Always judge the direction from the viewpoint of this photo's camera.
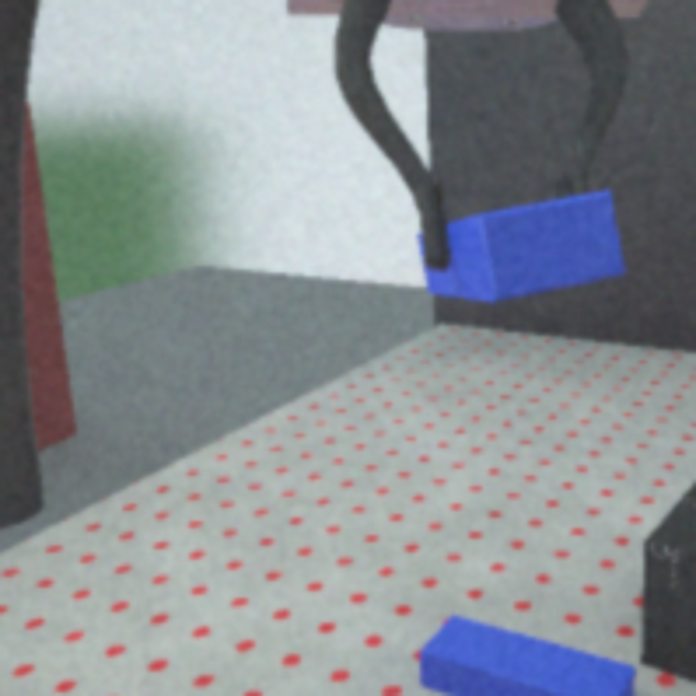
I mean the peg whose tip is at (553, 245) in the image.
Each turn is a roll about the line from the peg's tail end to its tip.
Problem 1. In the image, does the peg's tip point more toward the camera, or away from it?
Toward
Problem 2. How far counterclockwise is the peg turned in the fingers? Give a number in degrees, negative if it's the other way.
8
